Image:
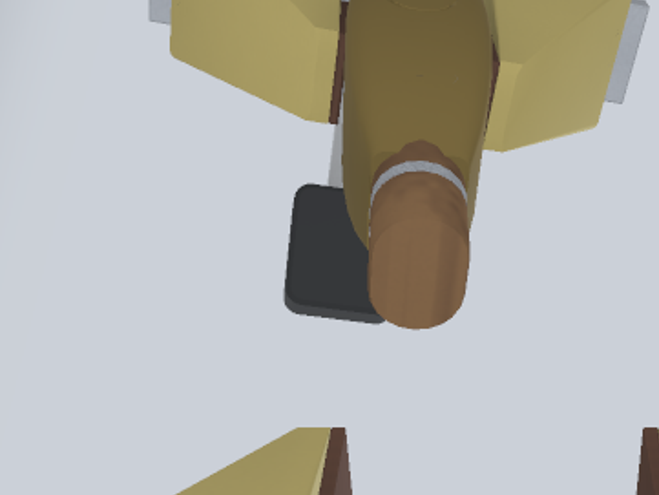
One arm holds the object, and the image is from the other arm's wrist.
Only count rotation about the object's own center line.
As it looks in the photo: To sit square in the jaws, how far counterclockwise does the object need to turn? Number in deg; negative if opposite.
-5
